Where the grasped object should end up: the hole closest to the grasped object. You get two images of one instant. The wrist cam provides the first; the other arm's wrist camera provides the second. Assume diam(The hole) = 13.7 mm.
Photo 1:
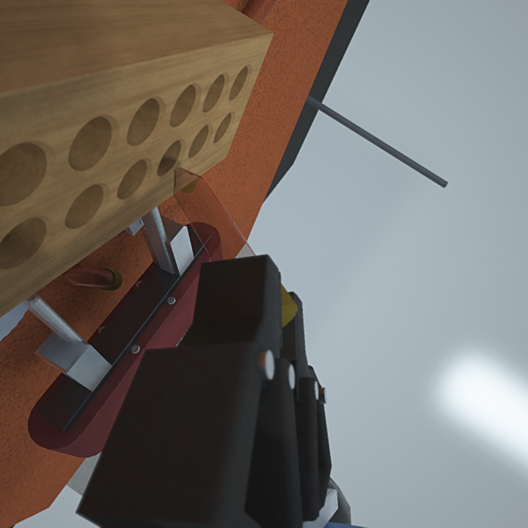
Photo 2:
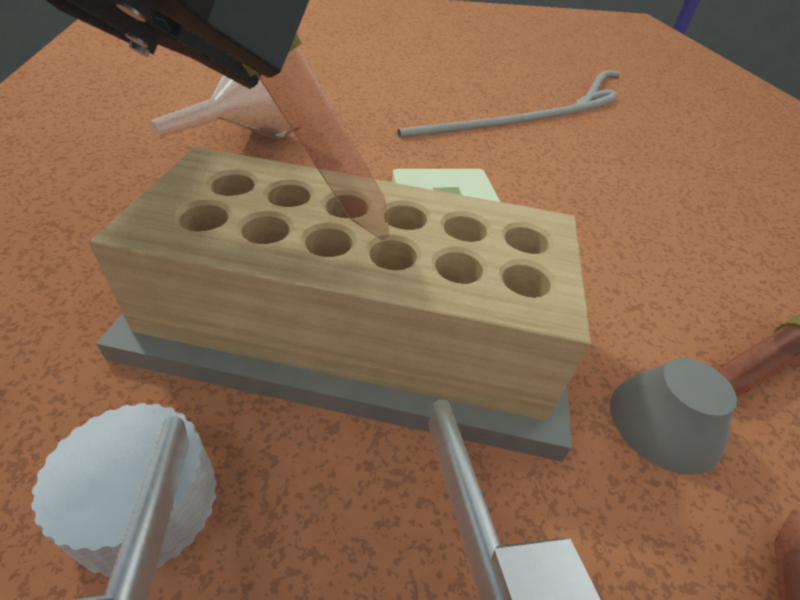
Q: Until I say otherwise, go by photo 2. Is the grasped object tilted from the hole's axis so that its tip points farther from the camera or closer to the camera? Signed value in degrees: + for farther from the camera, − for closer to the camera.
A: -10
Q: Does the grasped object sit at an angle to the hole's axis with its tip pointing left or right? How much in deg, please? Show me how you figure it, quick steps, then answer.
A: Tip at (385,237)
30 mm back along its center line: (325,140)
If it were straight, that would be at (393,134)
The difference has a component of 69.2 px left
At about 4.18 px/mm, that's 69.2 / 4.18 = 16.6 mm
Its back end leans asin(16.6 / 30) = 34° that way, so its tip points right
So: 34° right
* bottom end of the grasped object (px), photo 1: (178,170)
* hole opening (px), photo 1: (171,160)
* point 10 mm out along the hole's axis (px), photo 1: (196,176)
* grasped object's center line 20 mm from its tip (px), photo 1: (203,209)
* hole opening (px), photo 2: (393,251)
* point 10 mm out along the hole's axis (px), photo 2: (396,222)
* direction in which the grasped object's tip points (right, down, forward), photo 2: [0.47, 0.73, 0.50]
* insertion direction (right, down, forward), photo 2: [-0.09, 0.71, 0.70]
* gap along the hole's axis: 4.5 mm
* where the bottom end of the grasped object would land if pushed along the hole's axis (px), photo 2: (384,249)
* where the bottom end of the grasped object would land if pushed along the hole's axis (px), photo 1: (167,163)
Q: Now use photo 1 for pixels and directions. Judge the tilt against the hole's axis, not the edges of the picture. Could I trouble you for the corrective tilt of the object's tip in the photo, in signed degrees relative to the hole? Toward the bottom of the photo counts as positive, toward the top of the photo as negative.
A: +17°
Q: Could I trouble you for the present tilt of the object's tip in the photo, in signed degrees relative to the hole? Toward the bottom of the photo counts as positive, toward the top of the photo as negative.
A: -17°
